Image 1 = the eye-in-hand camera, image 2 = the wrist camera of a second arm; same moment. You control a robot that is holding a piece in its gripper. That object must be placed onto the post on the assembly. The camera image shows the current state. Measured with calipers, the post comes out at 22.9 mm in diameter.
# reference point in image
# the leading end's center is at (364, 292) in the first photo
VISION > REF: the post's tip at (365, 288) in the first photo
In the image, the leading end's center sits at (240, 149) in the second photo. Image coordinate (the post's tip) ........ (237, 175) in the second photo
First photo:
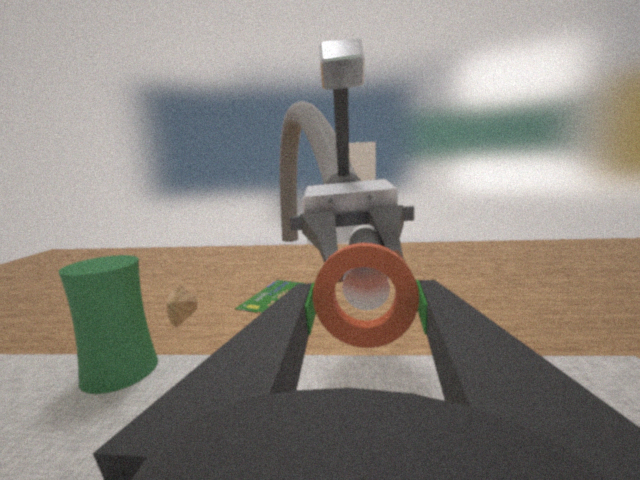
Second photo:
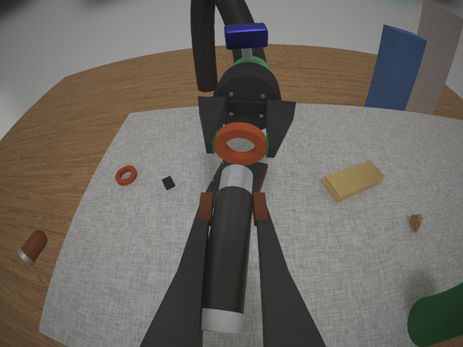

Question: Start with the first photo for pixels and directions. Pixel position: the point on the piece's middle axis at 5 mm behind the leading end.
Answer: (364, 295)
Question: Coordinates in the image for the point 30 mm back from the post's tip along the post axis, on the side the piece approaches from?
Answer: (366, 315)
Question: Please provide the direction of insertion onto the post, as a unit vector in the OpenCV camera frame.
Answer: [0.14, -0.21, 0.97]
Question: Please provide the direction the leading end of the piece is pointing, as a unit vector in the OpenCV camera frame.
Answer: [0.15, -0.11, 0.98]
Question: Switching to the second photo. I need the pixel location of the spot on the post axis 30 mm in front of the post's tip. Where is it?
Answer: (240, 148)
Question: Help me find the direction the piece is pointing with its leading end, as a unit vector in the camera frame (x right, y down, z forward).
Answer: [-0.11, 0.80, -0.58]
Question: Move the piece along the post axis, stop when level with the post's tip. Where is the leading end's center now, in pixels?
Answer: (237, 169)
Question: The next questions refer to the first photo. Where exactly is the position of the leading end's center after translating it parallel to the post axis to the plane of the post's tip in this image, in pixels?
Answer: (364, 275)
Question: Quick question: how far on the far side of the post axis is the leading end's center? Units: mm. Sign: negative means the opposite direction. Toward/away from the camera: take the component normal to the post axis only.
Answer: -7
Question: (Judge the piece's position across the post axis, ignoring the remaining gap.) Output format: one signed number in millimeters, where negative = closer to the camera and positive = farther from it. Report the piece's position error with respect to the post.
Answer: -7
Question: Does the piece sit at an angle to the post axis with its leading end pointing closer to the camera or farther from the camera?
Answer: farther
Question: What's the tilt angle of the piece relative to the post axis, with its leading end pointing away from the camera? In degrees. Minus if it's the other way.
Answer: 6
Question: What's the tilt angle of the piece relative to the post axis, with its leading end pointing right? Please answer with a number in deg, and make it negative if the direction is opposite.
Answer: 0
